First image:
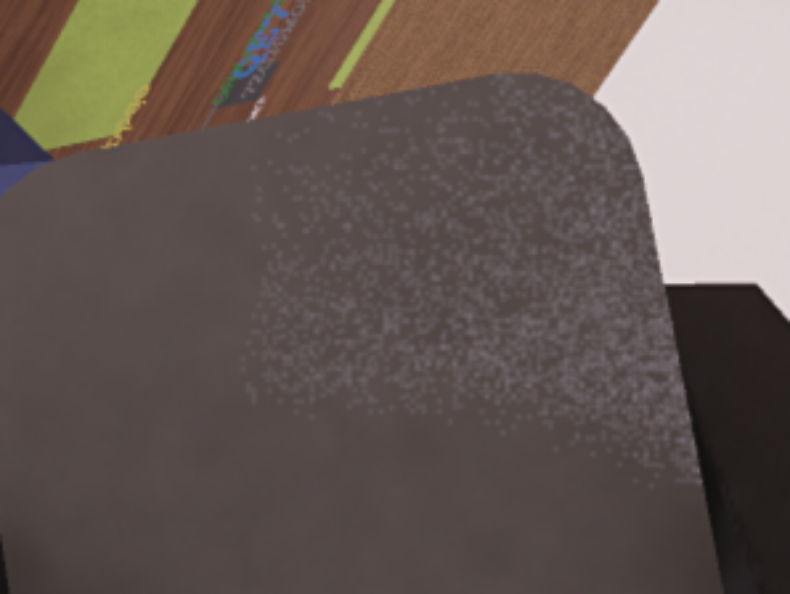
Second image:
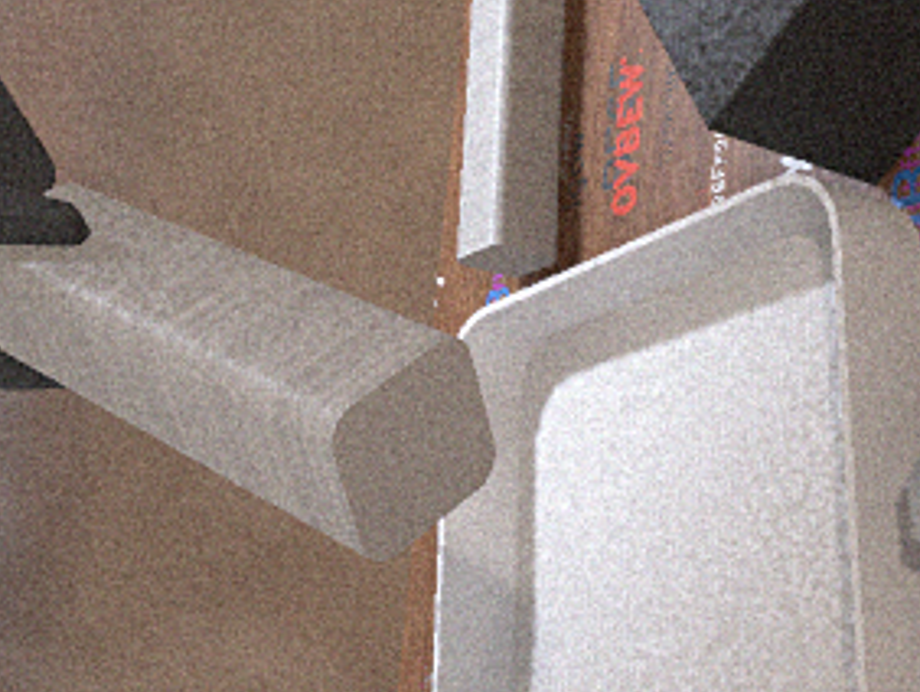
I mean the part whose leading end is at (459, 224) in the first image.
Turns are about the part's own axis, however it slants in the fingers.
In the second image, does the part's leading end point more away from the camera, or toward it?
Toward

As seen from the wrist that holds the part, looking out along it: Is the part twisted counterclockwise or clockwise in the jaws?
Counterclockwise
